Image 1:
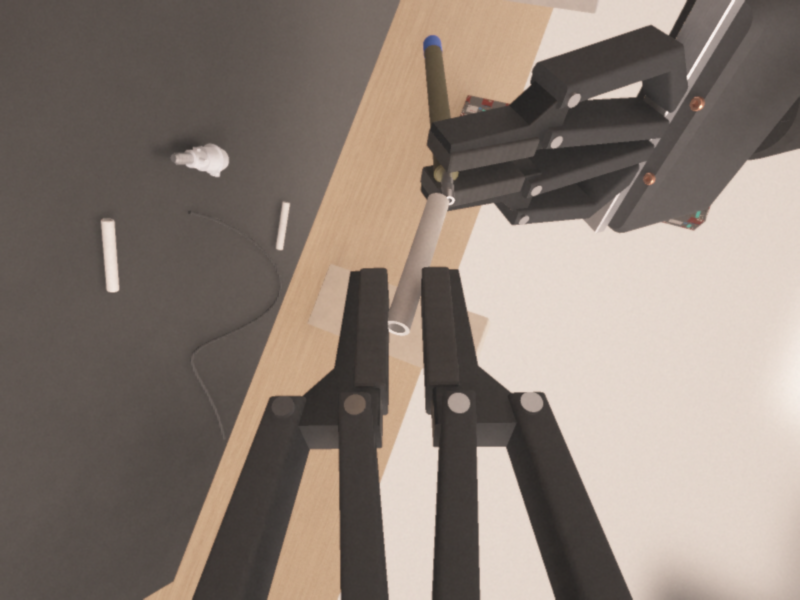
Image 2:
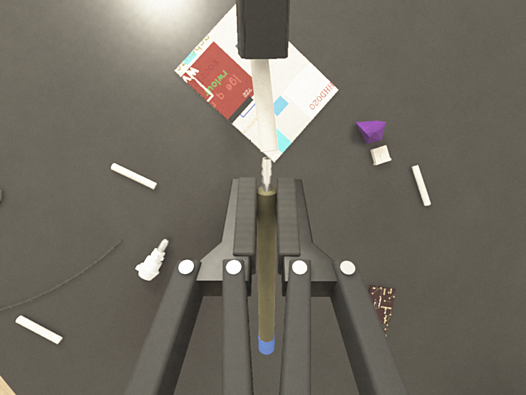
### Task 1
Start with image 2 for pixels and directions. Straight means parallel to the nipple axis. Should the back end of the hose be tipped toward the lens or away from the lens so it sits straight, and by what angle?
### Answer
Toward the lens, 16°
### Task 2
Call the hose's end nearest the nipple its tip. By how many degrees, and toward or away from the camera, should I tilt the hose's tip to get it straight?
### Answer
16 degrees, away from the camera.
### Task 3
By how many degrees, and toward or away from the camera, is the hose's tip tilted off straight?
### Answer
16 degrees, toward the camera.
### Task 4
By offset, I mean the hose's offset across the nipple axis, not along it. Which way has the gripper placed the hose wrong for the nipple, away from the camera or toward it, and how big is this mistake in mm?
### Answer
Away from the camera, 3.7 mm.
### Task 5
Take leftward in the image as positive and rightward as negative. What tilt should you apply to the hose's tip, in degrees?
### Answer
7°
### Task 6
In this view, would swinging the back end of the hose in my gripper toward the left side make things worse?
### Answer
Yes
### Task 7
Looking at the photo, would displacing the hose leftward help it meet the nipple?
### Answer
Yes
